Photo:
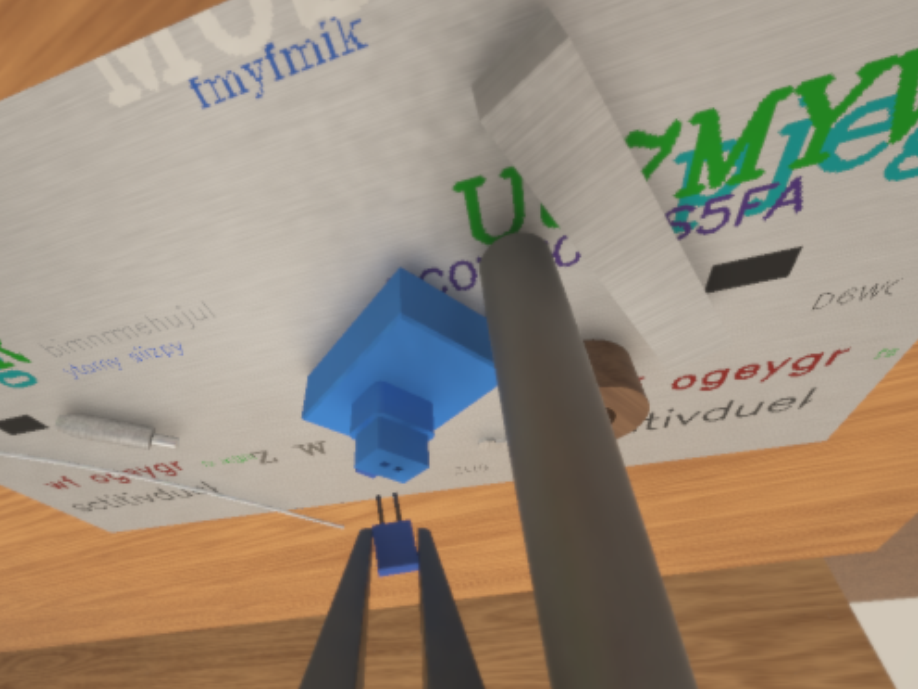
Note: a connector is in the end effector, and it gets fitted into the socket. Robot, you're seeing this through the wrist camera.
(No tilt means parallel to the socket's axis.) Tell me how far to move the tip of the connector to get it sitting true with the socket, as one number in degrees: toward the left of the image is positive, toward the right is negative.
-9°
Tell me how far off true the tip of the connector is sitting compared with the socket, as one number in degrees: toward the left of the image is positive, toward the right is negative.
9°
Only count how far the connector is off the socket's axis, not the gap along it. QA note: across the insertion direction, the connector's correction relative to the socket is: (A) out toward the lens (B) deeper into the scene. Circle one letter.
A
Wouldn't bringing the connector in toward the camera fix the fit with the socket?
Yes
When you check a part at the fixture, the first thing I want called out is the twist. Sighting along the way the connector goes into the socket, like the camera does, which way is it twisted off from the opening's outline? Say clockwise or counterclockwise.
counterclockwise
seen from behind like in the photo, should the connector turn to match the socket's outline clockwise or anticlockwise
clockwise
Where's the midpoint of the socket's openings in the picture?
[391, 467]
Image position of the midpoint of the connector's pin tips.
[386, 494]
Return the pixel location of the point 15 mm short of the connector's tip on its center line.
[394, 542]
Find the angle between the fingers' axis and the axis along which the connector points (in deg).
27
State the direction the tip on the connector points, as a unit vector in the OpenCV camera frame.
[-0.16, -0.76, 0.62]
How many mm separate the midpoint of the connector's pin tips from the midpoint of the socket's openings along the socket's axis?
6.6 mm
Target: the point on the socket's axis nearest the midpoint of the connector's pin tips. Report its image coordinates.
[391, 487]
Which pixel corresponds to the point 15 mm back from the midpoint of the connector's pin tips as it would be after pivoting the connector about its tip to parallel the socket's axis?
[385, 544]
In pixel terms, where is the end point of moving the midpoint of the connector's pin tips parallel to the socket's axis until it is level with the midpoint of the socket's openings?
[386, 475]
